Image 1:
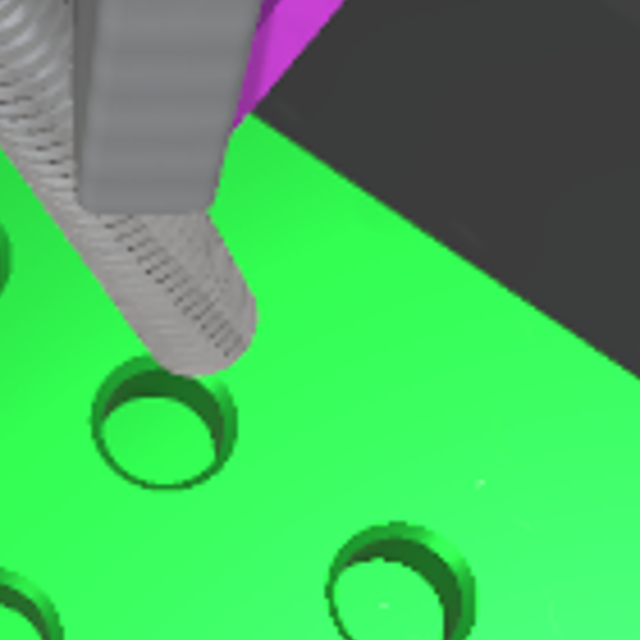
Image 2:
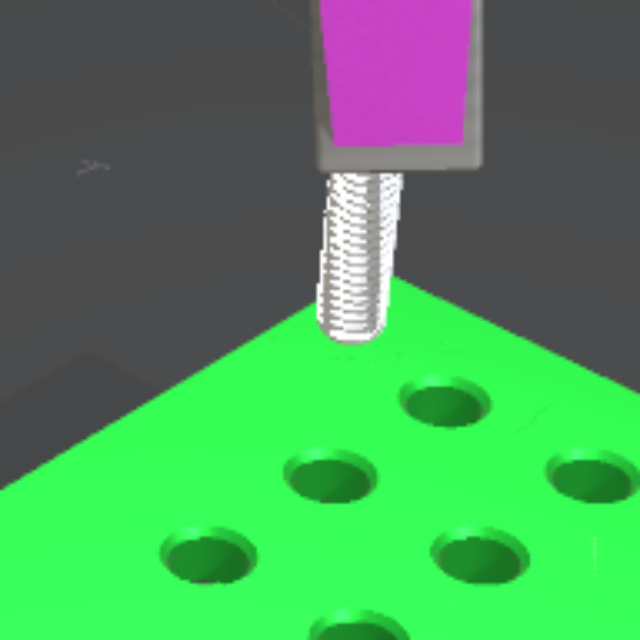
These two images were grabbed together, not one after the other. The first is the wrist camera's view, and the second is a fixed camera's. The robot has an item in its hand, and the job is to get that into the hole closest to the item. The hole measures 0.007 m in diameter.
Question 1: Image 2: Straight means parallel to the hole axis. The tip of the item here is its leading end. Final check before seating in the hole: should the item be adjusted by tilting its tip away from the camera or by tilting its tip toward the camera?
It should be adjusted by tilting its tip 19.7° toward the camera.

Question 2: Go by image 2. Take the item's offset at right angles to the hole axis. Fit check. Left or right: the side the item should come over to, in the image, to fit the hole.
Left

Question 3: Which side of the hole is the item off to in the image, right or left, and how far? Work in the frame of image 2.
Right, 0.7 mm

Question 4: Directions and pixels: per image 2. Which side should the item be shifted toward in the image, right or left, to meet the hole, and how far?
Left, 0.7 mm
